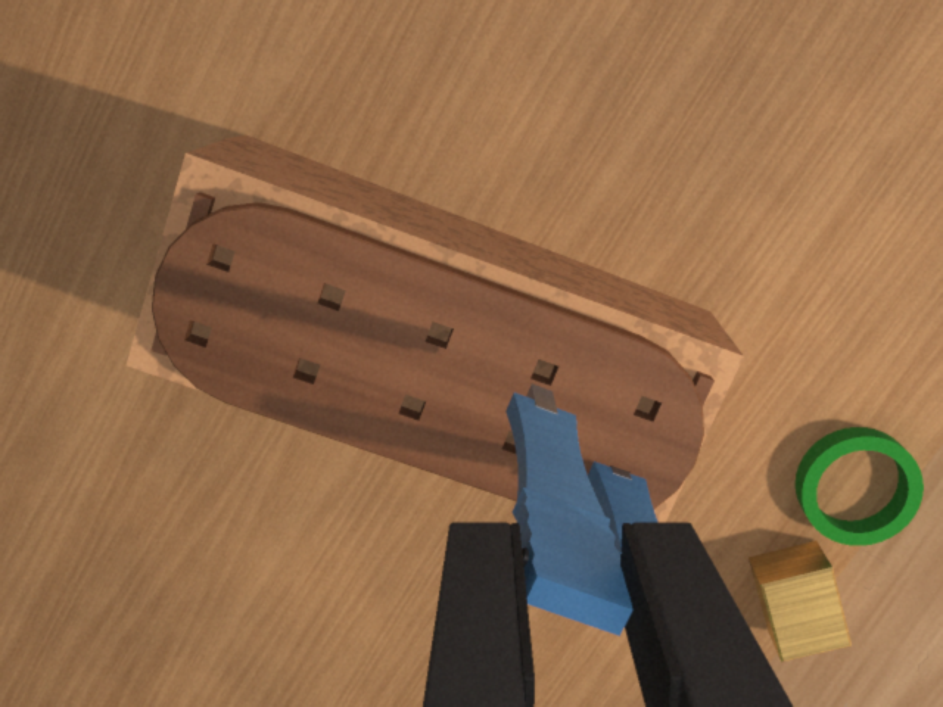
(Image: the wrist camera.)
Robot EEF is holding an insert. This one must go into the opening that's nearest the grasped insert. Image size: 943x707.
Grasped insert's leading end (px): [537, 396]

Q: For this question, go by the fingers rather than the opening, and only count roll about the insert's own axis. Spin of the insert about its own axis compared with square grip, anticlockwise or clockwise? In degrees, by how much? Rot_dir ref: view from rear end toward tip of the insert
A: Clockwise, 22 degrees
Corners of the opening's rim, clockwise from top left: [538, 358], [559, 366], [550, 386], [530, 378]
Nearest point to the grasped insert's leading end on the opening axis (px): [552, 405]
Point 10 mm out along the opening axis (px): [548, 390]
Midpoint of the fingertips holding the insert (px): [569, 563]

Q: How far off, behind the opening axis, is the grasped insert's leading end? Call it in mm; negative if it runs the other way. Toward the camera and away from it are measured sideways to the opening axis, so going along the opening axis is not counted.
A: -2

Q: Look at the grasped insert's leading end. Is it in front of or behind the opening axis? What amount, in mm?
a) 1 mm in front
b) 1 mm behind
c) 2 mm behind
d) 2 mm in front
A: d
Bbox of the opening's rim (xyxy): [530, 358, 559, 386]
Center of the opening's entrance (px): [544, 372]

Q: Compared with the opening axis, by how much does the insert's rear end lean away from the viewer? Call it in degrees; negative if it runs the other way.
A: 0

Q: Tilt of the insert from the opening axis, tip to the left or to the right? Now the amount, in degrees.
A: 0 degrees

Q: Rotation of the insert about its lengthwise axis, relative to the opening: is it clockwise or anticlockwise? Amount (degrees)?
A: Clockwise, 1 degree
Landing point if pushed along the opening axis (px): [531, 364]
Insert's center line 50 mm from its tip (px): [565, 537]
